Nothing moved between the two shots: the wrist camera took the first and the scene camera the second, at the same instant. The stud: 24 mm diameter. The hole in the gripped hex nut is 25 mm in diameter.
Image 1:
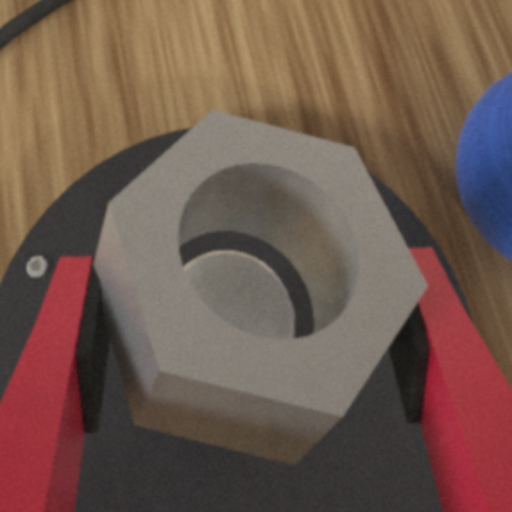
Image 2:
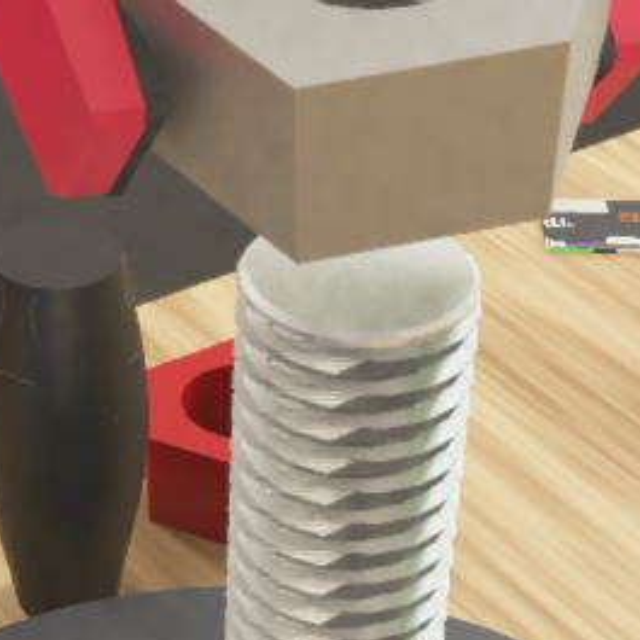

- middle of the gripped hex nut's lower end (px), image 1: (234, 307)
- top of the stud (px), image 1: (227, 318)
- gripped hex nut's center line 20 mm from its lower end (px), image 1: (269, 245)
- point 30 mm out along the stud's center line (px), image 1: (241, 283)
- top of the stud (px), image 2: (360, 268)
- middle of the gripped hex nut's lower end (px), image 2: (368, 89)
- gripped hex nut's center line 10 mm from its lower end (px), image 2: (370, 3)
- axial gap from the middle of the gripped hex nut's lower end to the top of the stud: 1.81 cm
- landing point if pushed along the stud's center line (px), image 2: (355, 261)
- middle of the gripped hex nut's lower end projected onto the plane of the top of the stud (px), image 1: (226, 326)
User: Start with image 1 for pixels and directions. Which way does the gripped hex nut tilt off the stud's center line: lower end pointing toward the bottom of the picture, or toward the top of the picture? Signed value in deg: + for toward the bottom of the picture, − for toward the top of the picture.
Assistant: 14
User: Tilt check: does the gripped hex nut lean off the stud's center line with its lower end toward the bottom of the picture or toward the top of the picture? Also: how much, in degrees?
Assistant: down, 14 degrees
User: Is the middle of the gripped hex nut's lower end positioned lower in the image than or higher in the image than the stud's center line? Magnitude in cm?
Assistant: lower, 0.12 cm
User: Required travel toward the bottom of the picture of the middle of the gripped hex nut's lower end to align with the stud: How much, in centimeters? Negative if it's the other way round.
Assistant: -0.12
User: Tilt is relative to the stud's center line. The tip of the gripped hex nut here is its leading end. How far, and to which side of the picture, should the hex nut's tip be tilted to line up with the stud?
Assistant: 9° to the right
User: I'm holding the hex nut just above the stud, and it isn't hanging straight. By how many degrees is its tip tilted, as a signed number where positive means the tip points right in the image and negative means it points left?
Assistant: -9°
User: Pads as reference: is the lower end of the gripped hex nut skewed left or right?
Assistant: left
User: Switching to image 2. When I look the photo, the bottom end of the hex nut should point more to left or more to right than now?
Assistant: left
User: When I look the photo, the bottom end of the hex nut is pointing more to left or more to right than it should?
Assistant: right
